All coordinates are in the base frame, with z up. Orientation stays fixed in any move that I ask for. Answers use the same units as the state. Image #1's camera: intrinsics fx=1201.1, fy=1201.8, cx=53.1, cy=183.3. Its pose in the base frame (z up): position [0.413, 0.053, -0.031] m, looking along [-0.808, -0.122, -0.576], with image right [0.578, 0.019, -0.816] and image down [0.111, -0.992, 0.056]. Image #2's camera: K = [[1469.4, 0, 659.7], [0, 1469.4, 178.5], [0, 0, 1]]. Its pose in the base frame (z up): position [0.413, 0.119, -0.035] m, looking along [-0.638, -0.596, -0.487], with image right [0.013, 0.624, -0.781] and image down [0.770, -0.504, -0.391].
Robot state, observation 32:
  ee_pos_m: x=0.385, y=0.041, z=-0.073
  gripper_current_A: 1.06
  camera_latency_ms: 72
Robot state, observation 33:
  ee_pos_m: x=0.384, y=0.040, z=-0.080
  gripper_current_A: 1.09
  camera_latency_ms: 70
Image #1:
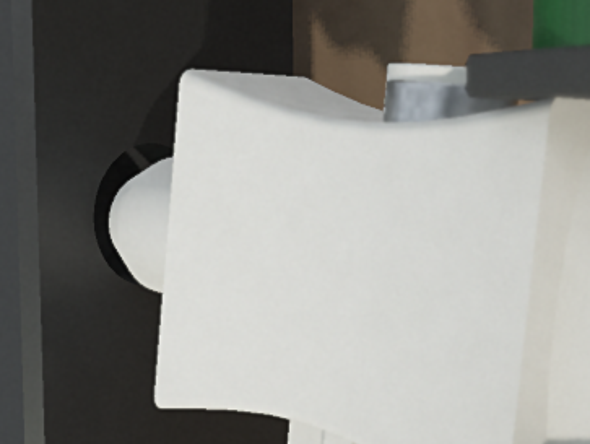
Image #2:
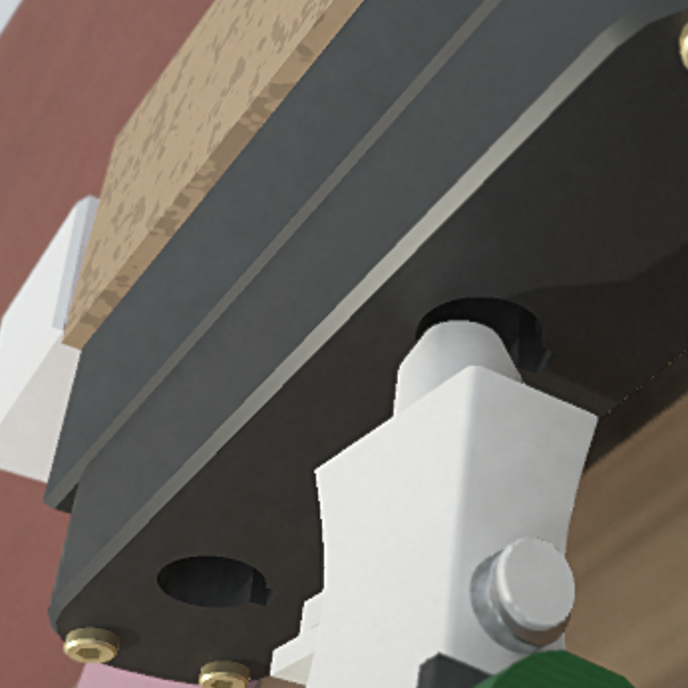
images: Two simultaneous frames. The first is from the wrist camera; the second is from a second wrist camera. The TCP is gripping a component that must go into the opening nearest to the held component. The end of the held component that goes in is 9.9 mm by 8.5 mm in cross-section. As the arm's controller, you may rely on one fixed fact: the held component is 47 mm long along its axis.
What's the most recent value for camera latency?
70 ms

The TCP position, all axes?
x=0.384, y=0.040, z=-0.080

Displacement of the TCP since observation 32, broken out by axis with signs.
x=-0.001, y=-0.001, z=-0.007

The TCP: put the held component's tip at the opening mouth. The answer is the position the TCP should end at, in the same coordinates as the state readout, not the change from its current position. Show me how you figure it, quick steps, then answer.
Now at x=0.384, y=0.040, z=-0.080
Move by x=-0.001, y=0.000, z=-0.001
x: 0.384 - 0.001 = 0.383
y: 0.040 + 0.000 = 0.040
z: -0.080 - 0.001 = -0.081
So: x=0.383, y=0.040, z=-0.081
